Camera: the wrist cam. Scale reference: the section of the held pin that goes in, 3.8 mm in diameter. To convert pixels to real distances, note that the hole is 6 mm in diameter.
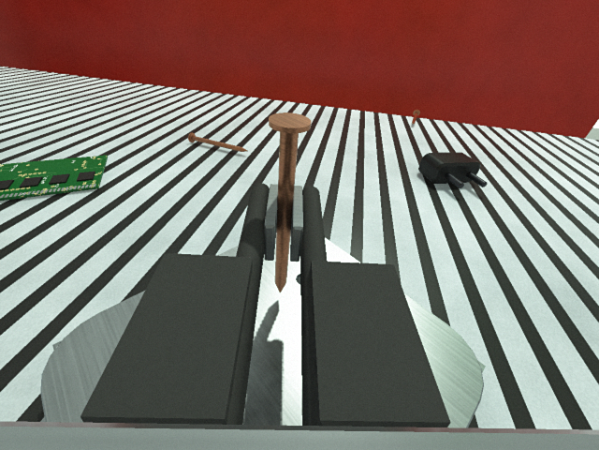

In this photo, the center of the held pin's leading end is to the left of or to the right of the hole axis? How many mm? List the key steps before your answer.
Tip at x=280, y=292, hole at x=304, y=279
Gap along the axis ≈ 2.3 mm
Pushed straight in, it lands at x=279, y=296
Its miss has a component of 22.7 px to the left
Scale that way ≈ 2.88 px/mm
Offset = 22.7 / 2.88 = 7.9 mm
So: Left, 7.9 mm

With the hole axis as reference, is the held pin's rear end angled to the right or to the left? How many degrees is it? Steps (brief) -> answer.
Tip at x=280, y=292
50 mm back along its center line: x=288, y=149
If it were straight, that would be at x=285, y=144
The difference has a component of 3.7 px to the right
At about 4.7 px/mm, that's 3.7 / 4.7 = 0.8 mm
Its rear end leans asin(0.8 / 50) = 1° that way, so its tip points to the left
So: Right, 1°

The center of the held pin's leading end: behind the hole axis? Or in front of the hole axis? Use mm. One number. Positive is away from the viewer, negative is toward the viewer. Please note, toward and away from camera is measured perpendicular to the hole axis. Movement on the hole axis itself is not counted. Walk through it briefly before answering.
Tip at x=280, y=292, hole at x=304, y=279
Gap along the axis ≈ 2.3 mm
Pushed straight in, it lands at x=279, y=296
Its miss has a component of 19.2 px toward the viewer
Scale that way ≈ 2.3 px/mm
Offset = 19.2 / 2.3 = 8.3 mm
So: -8.3

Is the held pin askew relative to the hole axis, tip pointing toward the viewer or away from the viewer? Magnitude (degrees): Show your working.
If it were straight, the held pin would be seen about 38° from end-on
It's seen about 35° from end-on
Its rear end leans 38 - 35 = 3° toward the viewer, so its tip points away from the viewer
So: Away, 3°

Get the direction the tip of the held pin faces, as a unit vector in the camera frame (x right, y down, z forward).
[-0.08, 0.76, 0.65]

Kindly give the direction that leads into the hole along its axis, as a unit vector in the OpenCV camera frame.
[-0.07, 0.79, 0.61]

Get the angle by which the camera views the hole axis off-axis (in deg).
41°

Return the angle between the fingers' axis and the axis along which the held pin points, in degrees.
90°
